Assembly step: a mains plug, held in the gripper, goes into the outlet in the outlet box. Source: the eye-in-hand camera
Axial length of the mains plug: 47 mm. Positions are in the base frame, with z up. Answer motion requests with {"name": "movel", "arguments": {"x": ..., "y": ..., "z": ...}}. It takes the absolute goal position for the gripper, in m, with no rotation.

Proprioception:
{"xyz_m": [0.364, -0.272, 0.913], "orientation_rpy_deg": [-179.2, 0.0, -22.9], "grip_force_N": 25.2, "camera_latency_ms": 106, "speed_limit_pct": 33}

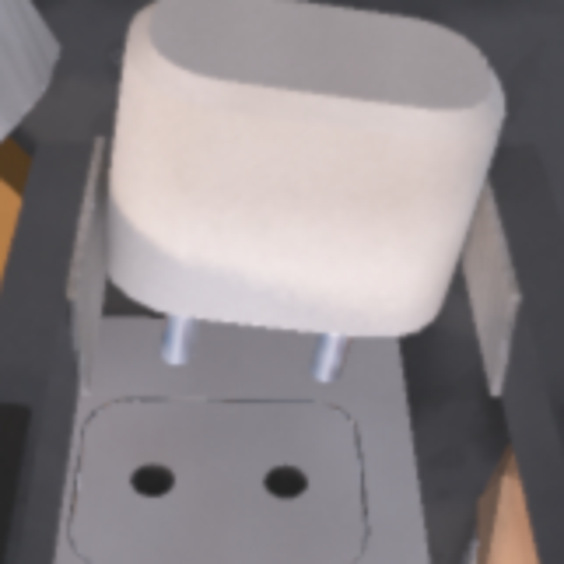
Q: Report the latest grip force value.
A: 25.2 N
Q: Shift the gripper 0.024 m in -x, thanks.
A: {"name": "movel", "arguments": {"x": 0.340, "y": -0.272, "z": 0.913}}
